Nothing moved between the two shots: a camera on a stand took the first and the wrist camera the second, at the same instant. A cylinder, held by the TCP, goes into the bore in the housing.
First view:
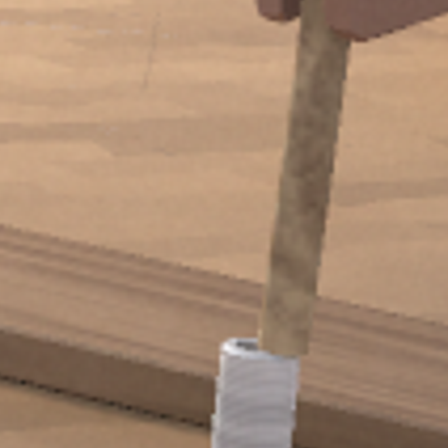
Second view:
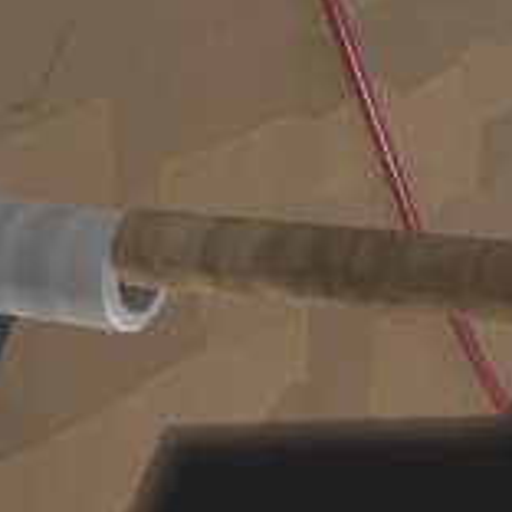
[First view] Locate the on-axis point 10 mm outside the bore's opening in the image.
(272, 253)
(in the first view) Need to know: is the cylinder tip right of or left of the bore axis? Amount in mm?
Right, 2.2 mm
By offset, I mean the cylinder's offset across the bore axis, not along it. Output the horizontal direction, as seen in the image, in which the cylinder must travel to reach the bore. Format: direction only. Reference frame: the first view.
left
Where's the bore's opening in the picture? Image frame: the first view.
(261, 346)
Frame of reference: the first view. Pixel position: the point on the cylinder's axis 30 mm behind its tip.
(320, 69)
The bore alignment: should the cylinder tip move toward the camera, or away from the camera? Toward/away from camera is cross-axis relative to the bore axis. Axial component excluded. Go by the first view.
Away
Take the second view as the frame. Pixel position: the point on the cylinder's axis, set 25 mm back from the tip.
(466, 277)
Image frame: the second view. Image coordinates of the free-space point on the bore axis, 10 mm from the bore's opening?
(268, 292)
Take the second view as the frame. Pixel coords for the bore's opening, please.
(141, 274)
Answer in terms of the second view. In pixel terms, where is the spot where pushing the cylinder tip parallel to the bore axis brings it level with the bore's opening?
(132, 246)
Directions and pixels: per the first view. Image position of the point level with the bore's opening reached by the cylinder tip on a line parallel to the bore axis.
(282, 351)
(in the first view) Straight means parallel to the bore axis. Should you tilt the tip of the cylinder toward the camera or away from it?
toward
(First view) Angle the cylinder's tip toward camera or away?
toward
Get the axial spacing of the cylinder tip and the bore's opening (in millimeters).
0.3 mm
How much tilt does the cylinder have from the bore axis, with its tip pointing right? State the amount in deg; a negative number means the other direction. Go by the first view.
-1
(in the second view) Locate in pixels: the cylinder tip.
(135, 246)
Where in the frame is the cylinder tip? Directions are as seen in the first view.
(282, 349)
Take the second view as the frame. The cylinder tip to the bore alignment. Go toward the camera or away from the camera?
Away
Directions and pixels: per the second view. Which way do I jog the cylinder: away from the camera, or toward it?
away
